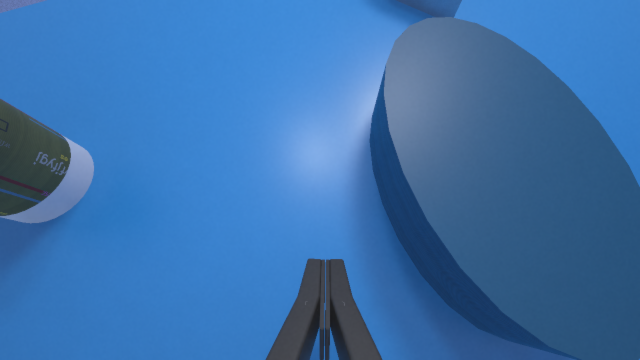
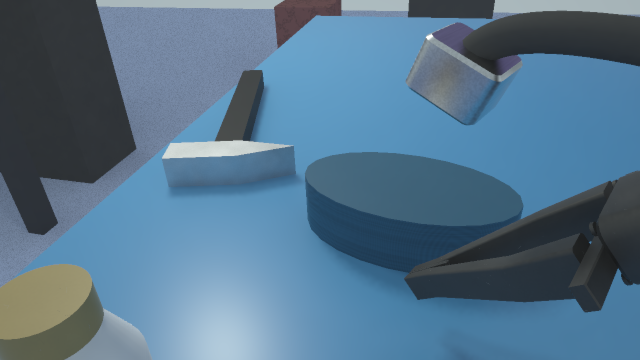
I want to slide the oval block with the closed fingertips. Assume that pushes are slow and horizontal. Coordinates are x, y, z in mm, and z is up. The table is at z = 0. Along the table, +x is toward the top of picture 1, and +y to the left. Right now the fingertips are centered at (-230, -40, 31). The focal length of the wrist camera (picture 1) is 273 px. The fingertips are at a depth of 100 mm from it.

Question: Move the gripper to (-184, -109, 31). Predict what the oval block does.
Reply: It slides along with almost no turn.

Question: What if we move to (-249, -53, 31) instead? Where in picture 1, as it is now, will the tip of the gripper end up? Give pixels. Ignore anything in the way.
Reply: (363, 334)

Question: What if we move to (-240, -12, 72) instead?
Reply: (197, 312)

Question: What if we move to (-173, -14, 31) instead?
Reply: (265, 138)

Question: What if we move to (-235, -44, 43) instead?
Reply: (338, 289)

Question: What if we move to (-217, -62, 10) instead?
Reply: (374, 246)
